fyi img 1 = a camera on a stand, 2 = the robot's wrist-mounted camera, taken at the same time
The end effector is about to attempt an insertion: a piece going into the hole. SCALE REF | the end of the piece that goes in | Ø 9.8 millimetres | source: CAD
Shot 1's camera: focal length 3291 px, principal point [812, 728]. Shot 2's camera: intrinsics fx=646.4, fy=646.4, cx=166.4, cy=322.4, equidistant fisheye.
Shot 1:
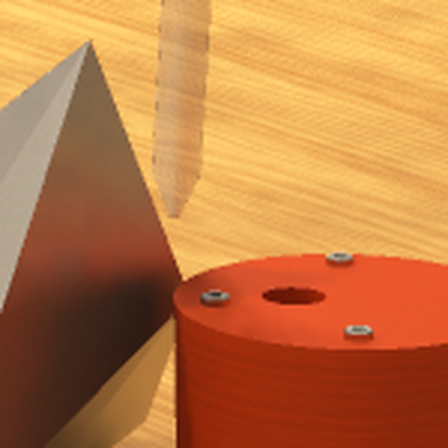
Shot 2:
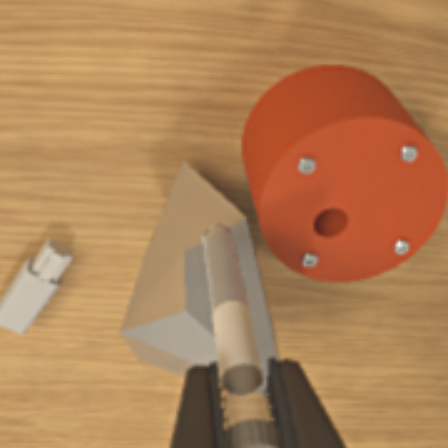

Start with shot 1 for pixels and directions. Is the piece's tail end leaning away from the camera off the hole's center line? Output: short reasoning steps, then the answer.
If it were straight, the piece would be seen about 75° from end-on
It's seen about 81° from end-on
Its tail end leans 81 - 75 = 6° away from the camera, so its tip points towards the camera
=> yes
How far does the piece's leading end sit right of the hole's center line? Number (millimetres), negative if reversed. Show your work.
Tip at [173, 215], hole at [294, 296]
Gap along the axis ≈ 7.1 mm
Pushed straight in, it lands at [174, 249]
Its miss has a component of 119.6 px left
Scale that way ≈ 5.05 px/mm
Offset = 119.6 / 5.05 = 23.7 mm
=> -23.7
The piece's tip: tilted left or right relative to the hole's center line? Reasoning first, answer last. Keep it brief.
Tip at [173, 215]
30 mm back along its center line: [182, 67]
If it were straight, that would be at [171, 69]
The difference has a component of 10.8 px right
At about 5.06 px/mm, that's 10.8 / 5.06 = 2.1 mm
Its tail end leans asin(2.1 / 30) = 4° that way, so its tip points left
=> left
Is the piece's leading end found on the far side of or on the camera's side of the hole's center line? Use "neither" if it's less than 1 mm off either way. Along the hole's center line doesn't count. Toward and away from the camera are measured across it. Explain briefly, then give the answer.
Shot 1: tip at [173, 215], hole at [294, 296]
Shot 2: tip at [216, 225], hole at [330, 223]
Let g be the gap along the axis, d the offset away from shot 1's camera, and s the offset to the right in shot 1
s ≈ -23.7 mm
In shot 1 it looks 15.9 mm out along the axis: 0.96 g + 0.27 d + 0.01 s = 15.9
In shot 2 it looks -13.2 mm out along the axis: 0.62 g - 0.73 d - 0.29 s = -13.2
Solving: g = 7.3 mm, d = 33.7 mm
=> far side
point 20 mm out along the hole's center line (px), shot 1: [294, 196]
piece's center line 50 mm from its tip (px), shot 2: [232, 319]
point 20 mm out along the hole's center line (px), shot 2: [345, 259]
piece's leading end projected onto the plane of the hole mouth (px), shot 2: [214, 213]
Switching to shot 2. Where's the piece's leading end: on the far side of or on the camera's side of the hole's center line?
camera's side
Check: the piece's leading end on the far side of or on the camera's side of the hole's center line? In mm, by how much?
camera's side, 17.8 mm
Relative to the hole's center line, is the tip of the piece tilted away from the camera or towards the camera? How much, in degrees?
away, 7 degrees
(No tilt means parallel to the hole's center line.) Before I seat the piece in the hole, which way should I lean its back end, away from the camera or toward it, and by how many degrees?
Away from the camera, by 7 degrees.
